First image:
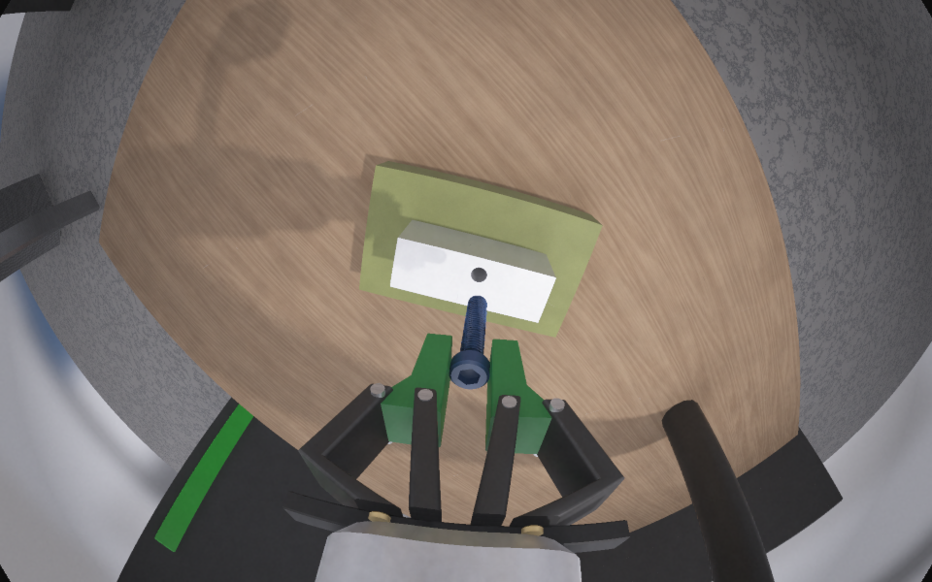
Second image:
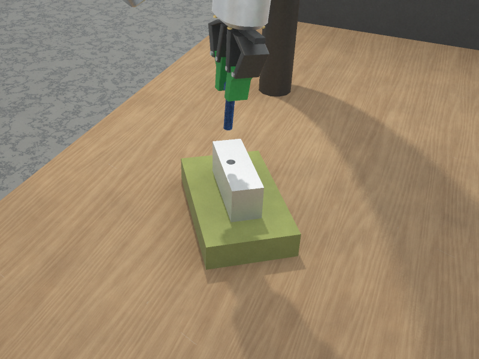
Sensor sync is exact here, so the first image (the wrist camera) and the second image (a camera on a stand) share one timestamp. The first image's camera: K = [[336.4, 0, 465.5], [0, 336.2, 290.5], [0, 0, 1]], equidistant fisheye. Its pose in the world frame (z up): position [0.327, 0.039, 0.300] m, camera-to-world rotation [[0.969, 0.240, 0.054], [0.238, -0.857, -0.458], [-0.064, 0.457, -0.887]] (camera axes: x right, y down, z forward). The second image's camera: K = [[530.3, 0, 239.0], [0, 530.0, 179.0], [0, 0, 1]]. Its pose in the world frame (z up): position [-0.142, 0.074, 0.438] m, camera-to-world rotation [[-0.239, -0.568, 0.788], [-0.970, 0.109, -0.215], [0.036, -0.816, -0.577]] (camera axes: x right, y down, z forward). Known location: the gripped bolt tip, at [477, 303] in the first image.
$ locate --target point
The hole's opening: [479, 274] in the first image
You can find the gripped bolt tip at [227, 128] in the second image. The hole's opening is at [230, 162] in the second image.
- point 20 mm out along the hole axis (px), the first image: [478, 289]
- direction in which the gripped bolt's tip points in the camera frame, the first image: [0.09, -0.49, 0.86]
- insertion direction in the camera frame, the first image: [0.06, -0.46, 0.89]
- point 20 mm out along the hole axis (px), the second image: [231, 146]
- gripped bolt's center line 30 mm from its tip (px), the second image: [229, 103]
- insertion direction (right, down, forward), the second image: [-0.04, 0.82, 0.58]
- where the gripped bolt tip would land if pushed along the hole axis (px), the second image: [226, 162]
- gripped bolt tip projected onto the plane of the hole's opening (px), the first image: [479, 268]

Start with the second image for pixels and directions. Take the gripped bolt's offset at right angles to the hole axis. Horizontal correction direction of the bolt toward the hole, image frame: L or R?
R

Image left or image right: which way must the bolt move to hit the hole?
Image right

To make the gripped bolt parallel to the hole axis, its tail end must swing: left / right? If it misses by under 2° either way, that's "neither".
left

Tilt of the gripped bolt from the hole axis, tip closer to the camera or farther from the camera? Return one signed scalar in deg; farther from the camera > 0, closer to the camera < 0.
0
